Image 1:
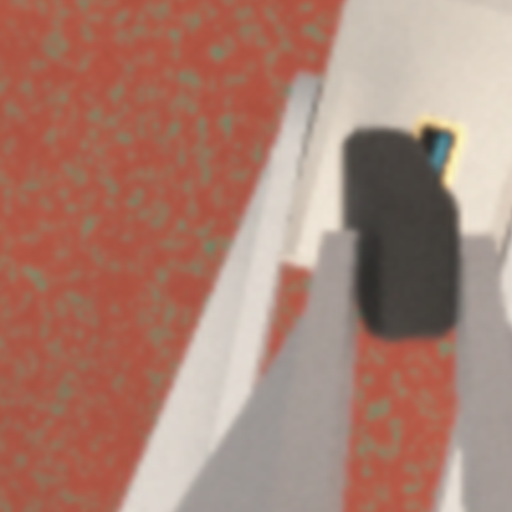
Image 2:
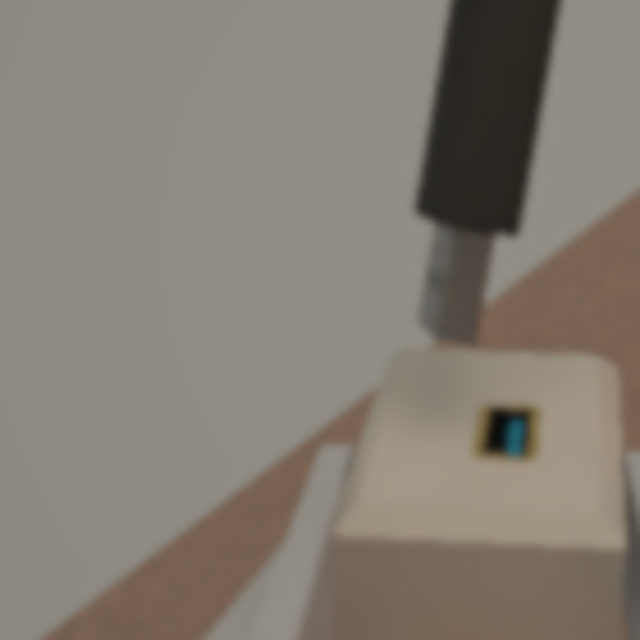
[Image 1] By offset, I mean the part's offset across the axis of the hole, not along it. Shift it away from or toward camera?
Away
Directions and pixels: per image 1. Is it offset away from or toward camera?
Toward
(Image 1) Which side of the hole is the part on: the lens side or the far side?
the lens side
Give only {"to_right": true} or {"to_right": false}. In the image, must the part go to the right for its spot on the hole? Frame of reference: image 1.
{"to_right": true}
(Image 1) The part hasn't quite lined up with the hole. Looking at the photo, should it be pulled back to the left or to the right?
It should be pulled back to the right.
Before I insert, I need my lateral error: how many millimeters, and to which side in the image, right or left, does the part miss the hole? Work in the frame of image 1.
7 mm, left
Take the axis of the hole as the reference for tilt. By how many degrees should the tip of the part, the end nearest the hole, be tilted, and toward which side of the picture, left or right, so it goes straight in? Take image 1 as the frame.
9° to the right
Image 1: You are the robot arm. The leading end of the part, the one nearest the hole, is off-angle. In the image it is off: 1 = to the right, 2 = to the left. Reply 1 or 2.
2
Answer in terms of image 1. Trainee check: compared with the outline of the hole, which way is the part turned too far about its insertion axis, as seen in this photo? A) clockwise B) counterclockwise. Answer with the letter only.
B
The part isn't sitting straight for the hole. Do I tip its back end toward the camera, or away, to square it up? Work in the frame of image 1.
Away
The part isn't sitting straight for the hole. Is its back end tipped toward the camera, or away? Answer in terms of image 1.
Toward
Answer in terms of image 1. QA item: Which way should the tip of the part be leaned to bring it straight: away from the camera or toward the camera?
The tip should be leaned 14° toward the camera.
